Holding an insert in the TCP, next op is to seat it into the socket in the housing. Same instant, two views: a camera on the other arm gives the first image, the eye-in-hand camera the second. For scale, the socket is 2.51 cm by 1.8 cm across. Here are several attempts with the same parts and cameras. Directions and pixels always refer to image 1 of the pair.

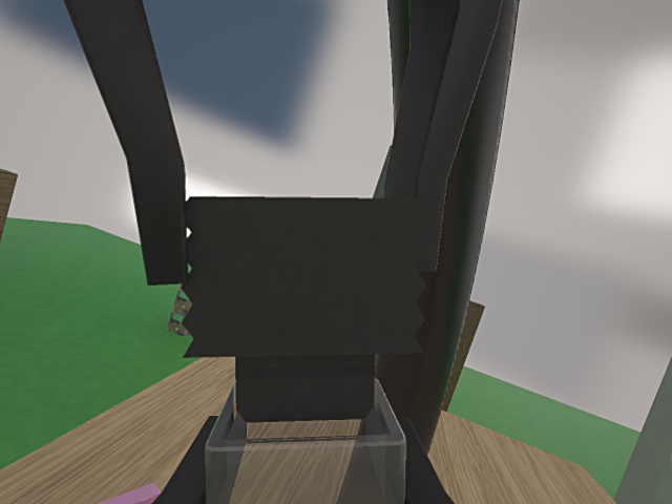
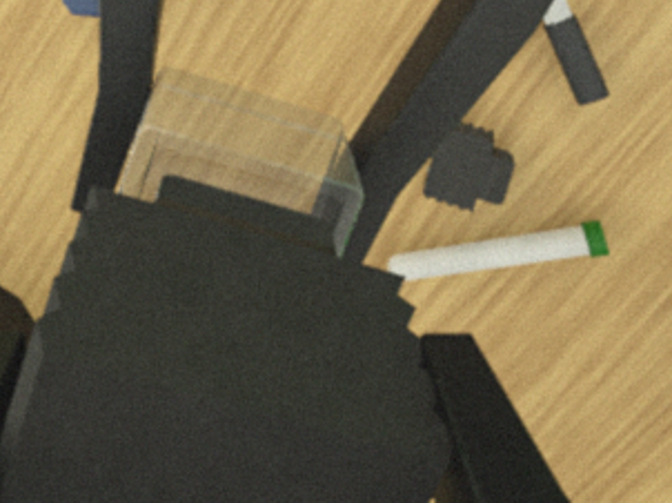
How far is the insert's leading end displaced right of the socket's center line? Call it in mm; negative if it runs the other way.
-0.2
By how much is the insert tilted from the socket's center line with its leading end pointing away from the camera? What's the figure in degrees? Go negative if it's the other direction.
0
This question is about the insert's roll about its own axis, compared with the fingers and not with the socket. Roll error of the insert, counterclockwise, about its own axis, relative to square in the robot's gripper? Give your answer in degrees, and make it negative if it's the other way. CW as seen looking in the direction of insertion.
-18
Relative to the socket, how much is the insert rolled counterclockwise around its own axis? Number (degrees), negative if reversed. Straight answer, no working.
0
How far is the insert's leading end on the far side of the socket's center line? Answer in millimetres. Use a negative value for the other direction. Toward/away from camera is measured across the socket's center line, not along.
-0.4
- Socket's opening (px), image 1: (307, 405)

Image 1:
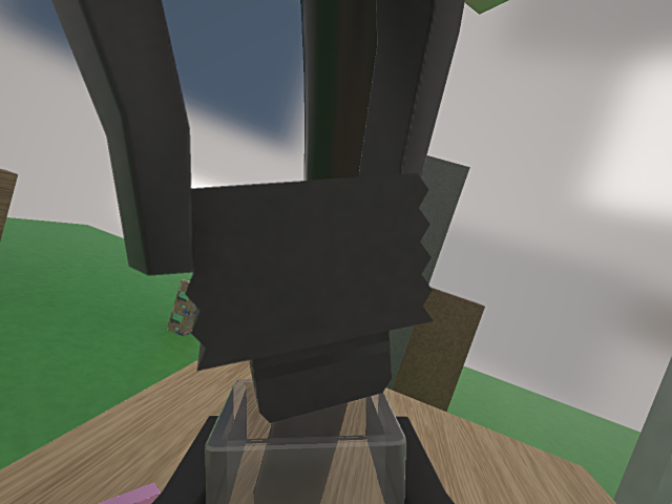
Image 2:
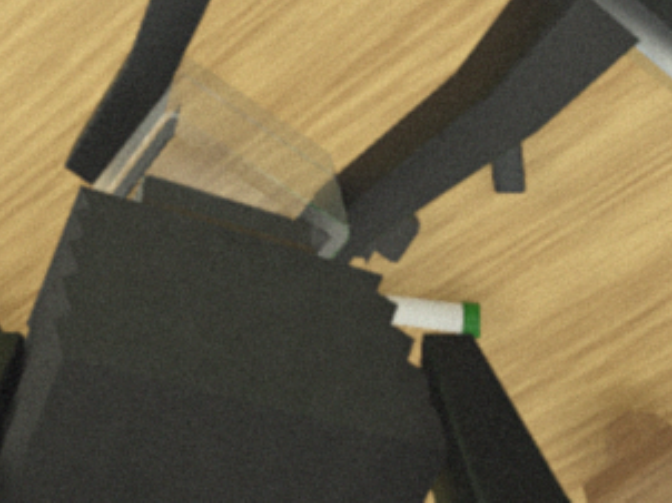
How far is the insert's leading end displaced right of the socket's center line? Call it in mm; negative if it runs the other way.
1.9
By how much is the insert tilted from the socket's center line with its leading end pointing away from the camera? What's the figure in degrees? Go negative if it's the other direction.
4
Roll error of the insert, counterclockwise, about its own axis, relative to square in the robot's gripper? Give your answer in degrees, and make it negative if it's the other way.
-22
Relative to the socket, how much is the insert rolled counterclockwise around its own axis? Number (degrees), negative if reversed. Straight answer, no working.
14
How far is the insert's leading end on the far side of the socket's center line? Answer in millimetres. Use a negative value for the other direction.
-1.0
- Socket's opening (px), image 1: (307, 405)

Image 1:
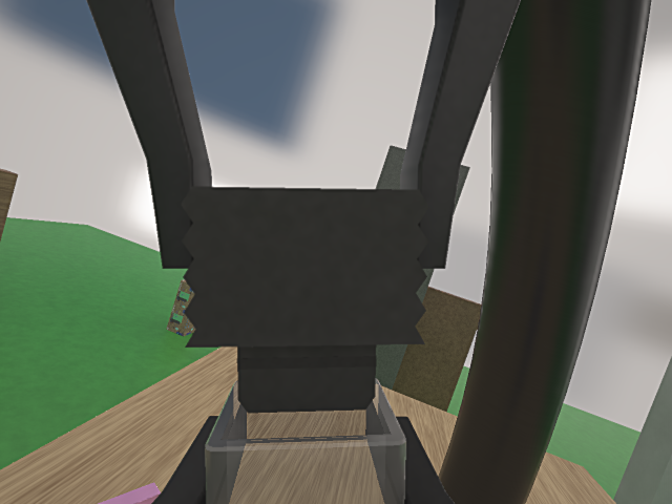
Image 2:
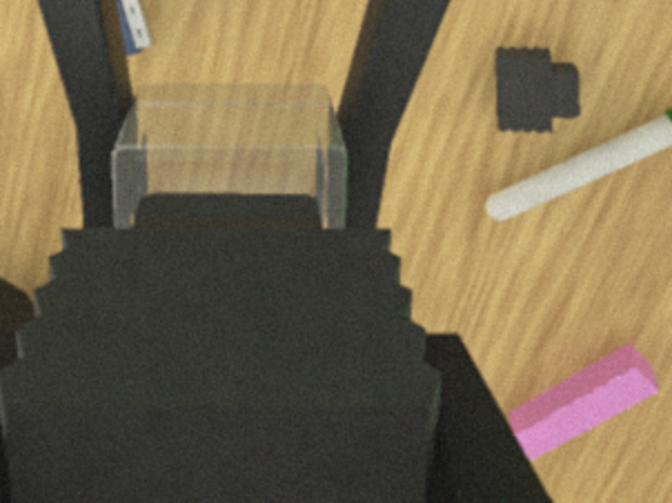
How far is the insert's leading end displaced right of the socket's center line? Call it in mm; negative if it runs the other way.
0.0
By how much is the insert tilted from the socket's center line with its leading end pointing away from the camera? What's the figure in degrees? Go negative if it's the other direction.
0
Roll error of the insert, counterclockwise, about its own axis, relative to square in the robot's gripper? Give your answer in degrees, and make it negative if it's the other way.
0
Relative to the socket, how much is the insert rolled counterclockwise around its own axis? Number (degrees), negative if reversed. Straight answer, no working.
0
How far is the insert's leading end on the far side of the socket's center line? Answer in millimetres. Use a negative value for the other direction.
0.0
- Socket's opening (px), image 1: (307, 405)
